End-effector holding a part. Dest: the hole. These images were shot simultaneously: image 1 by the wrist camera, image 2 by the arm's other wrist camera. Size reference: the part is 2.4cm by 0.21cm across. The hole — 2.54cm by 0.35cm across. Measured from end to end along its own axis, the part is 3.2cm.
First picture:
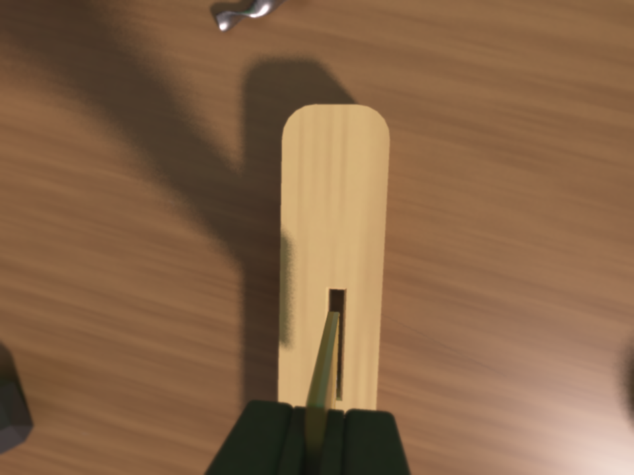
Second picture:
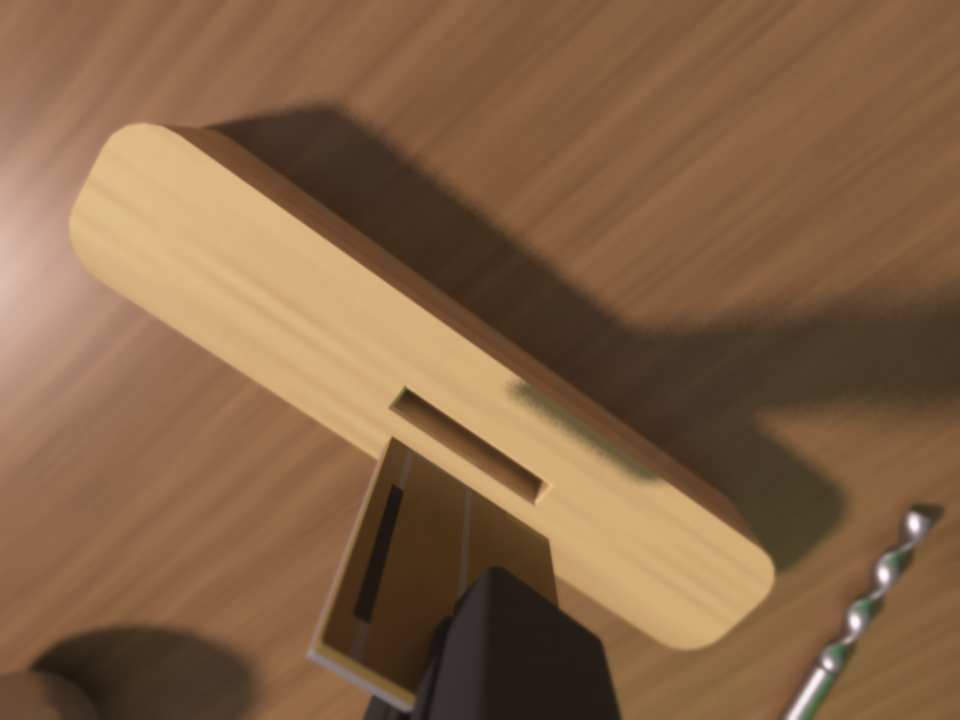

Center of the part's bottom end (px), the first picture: [331, 371]
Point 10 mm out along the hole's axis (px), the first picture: [331, 365]
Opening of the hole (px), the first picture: [334, 345]
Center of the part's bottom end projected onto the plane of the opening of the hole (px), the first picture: [335, 345]
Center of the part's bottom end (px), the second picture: [467, 494]
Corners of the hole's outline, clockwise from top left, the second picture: [406, 389], [550, 486], [535, 502], [392, 407]
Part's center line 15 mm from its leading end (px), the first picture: [324, 416]
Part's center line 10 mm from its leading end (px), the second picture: [464, 543]
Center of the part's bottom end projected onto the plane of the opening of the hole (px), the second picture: [471, 448]
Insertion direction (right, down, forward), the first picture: [0.10, -0.13, 0.99]
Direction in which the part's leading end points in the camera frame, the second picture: [0.02, -0.33, 0.95]
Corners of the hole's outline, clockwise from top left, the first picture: [328, 289], [344, 290], [340, 398], [324, 397]
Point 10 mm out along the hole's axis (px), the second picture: [470, 484]
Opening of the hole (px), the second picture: [473, 447]
